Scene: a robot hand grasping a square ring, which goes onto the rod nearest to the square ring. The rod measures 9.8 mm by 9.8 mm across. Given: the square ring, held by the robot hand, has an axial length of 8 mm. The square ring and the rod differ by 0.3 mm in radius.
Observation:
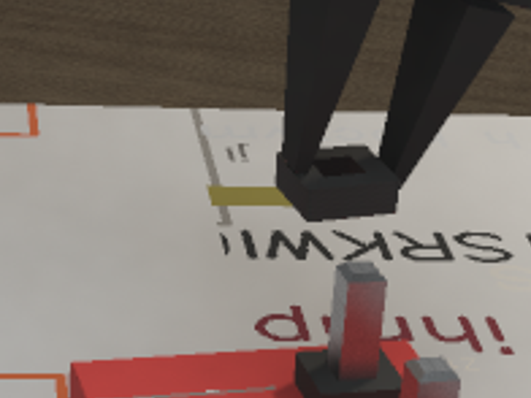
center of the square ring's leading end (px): [335, 199]
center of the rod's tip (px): [362, 267]
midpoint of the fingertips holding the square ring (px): [340, 175]
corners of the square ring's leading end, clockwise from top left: [273, 185], [362, 176], [398, 213], [306, 223]
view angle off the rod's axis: 66 degrees
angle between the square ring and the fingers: 15 degrees
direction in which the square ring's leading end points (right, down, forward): [-0.05, 0.83, 0.56]
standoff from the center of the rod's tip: 17.7 mm
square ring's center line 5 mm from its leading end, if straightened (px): [337, 179]
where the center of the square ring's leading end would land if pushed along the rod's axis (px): [328, 269]
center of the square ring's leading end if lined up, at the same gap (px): [369, 197]
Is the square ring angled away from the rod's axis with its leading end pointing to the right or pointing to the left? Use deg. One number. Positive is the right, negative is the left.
2
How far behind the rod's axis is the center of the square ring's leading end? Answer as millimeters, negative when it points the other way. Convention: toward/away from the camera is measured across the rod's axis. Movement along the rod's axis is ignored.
-3.1
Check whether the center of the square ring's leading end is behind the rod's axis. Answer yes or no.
no
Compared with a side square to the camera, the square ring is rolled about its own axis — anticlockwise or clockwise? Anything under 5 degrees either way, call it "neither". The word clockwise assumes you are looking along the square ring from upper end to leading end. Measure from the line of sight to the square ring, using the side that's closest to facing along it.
anticlockwise
